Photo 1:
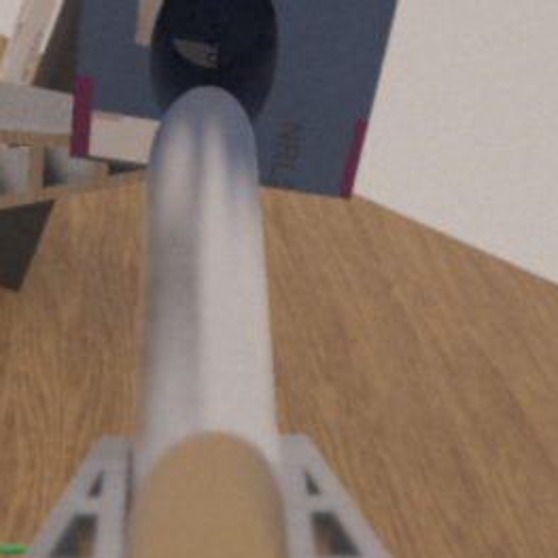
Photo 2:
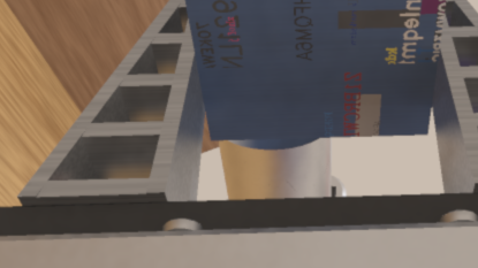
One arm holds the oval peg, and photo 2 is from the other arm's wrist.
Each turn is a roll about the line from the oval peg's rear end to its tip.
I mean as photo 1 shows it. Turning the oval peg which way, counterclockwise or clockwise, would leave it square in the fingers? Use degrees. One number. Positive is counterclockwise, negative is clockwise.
7
